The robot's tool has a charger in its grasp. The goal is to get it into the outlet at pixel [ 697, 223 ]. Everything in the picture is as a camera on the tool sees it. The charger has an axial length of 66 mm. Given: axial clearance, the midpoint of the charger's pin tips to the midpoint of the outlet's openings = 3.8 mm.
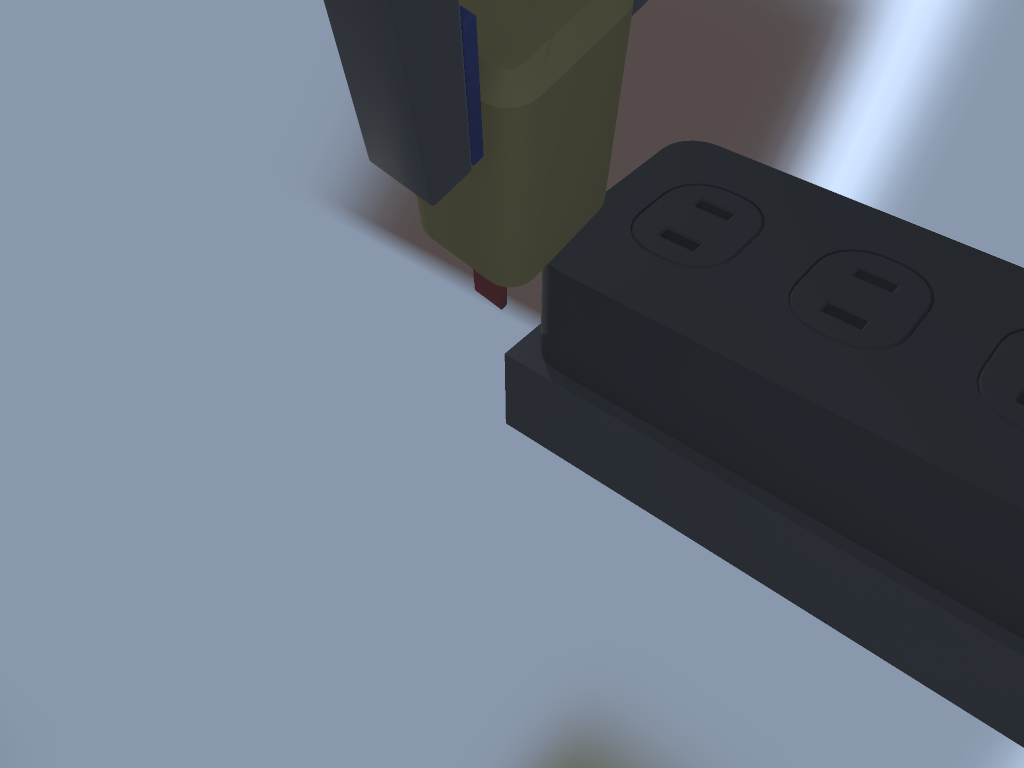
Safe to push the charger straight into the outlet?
Not yet. Tilt the charger's rear end 3° to the left and 20° away from the viewer, pivoting on its tip. Shift the charger 33.7 mm to the right and 24.5 mm away from the viewer. Then guide it straight in.
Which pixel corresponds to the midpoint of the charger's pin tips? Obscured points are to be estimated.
[513, 274]
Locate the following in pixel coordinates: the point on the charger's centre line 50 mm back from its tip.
[512, 81]
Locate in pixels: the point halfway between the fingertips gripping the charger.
[518, 72]
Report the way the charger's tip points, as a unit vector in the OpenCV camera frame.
[0.01, 0.40, 0.92]
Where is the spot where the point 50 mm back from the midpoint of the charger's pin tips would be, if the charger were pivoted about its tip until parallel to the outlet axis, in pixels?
[512, 1]
